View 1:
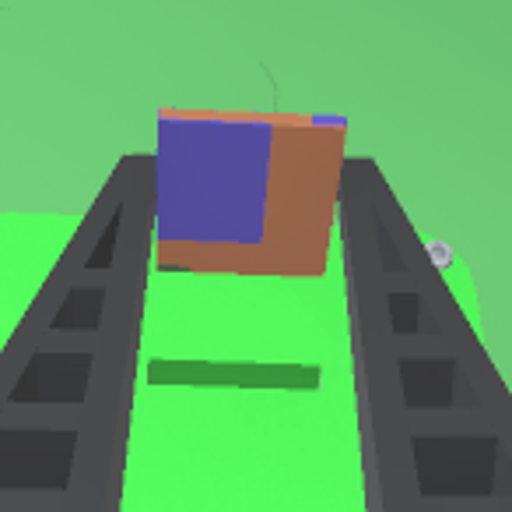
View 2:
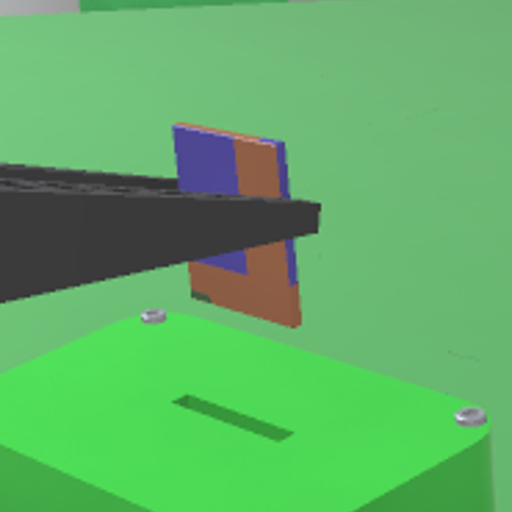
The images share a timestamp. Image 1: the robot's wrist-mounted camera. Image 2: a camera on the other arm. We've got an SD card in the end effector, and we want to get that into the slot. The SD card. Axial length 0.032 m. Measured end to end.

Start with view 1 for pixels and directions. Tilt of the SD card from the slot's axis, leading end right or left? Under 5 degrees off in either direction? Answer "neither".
neither

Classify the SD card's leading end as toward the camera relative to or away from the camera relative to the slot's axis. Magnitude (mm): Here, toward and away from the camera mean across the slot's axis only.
5.9 mm away

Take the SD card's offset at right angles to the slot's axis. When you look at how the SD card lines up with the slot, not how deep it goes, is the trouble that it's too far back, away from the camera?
Yes

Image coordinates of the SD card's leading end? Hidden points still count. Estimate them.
[240, 269]

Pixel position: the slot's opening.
[235, 374]

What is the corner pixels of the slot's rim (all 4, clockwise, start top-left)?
[148, 358], [321, 365], [322, 390], [146, 384]

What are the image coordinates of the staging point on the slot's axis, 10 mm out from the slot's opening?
[238, 336]

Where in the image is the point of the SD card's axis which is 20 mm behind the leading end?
[247, 178]

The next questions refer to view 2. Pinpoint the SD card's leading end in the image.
[245, 311]

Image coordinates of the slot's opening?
[231, 417]

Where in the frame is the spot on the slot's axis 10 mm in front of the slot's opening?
[225, 364]

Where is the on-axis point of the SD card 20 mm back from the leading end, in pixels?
[233, 201]

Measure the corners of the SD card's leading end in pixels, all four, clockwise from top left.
[191, 298], [200, 294], [302, 325], [293, 329]

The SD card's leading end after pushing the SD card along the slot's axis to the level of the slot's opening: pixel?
[255, 404]

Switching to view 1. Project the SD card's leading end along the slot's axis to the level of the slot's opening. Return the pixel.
[235, 338]
